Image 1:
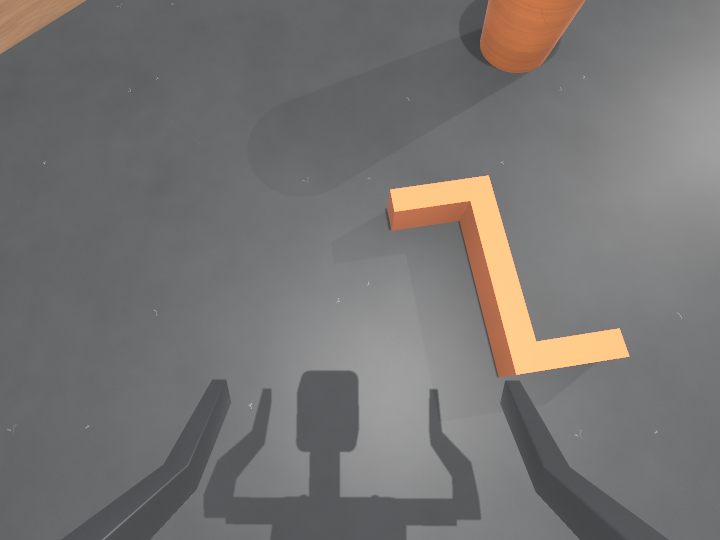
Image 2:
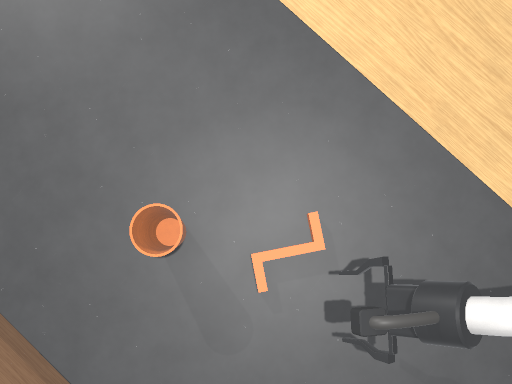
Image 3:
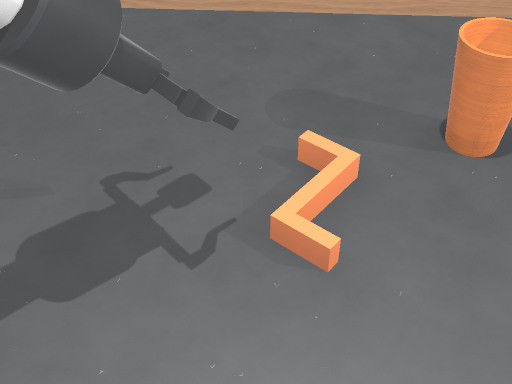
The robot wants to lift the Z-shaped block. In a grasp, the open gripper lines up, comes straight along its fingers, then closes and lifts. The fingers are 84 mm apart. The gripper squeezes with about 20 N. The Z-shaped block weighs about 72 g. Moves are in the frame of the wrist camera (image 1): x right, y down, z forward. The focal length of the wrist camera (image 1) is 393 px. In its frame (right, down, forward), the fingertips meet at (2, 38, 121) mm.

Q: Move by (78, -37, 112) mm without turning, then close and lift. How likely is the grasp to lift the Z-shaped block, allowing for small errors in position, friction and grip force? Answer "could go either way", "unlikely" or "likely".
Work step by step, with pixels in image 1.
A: Open fingertips: (423, 270) and (566, 270)
Their height above the table: 9 mm
Way in: clear.
The fingers overlap it by 31 mm from their tips.
Width at the pads: 18 mm
Once gripped, the pads press on it head-on.
Weight: about 72 g
Center of mass: (493, 274)
The pads can hold that.
Answer: likely

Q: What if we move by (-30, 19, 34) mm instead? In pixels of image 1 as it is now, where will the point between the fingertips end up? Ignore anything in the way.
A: (288, 414)

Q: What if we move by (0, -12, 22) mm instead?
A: (364, 340)

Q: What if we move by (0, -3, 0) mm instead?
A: (365, 380)

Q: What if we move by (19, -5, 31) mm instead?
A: (414, 355)

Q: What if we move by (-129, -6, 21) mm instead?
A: (6, 358)

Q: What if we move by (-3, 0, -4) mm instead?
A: (353, 396)

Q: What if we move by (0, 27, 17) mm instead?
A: (364, 455)

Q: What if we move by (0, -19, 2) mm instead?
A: (365, 328)
